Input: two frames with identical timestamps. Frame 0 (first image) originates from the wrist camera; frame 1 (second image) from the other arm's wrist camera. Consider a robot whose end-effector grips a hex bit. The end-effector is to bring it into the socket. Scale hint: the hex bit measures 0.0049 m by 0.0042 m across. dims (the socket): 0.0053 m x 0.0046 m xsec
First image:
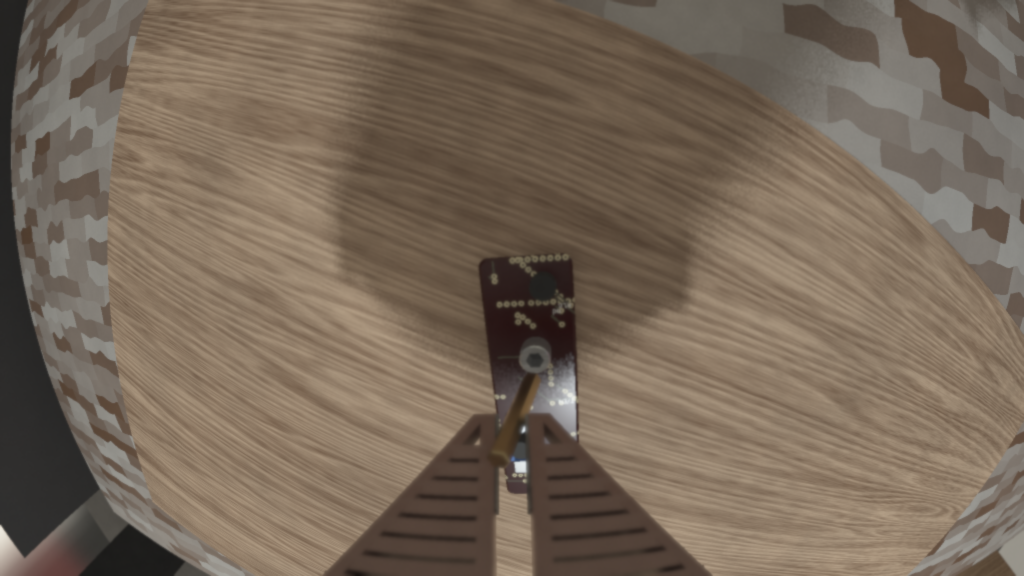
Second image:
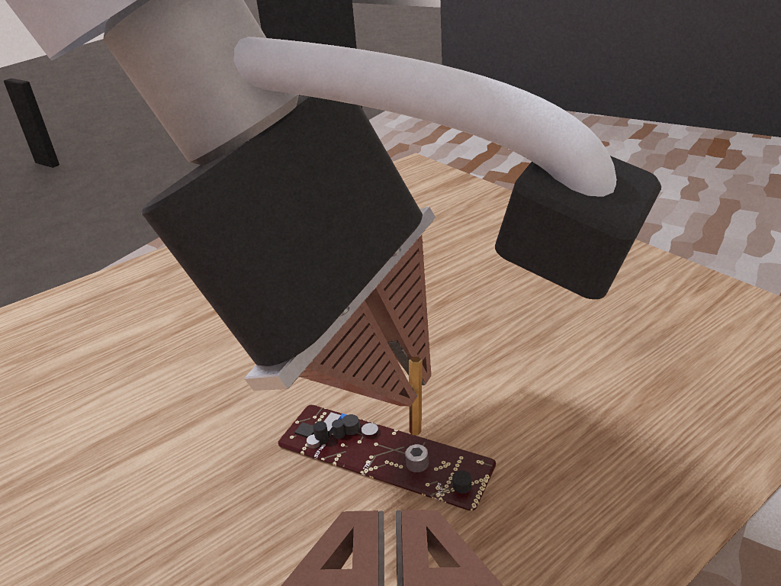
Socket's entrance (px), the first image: (534, 360)
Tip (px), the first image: (532, 378)
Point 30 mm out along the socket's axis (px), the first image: (526, 419)
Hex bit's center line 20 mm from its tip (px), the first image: (514, 422)
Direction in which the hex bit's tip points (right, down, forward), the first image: [0.23, -0.29, 0.93]
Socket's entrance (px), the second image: (416, 452)
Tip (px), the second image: (415, 432)
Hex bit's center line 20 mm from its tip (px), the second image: (415, 389)
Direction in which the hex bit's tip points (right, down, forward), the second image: [0.01, 0.89, 0.45]
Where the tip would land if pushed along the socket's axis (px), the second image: (416, 452)
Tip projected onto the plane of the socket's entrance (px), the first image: (534, 360)
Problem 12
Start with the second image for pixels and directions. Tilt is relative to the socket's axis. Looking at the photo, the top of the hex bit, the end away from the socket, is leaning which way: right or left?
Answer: right
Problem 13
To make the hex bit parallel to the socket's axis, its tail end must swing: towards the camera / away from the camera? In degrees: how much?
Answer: Towards, 7°
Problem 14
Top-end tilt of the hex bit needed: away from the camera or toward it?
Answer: The top end needs tilting 7° toward the camera.
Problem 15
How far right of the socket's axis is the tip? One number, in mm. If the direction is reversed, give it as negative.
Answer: 0
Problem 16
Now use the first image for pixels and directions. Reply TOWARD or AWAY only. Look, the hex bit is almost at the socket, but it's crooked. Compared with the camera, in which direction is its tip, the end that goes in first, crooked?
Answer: TOWARD
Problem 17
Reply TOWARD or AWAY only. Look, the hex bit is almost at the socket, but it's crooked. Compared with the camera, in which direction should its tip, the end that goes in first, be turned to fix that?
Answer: AWAY
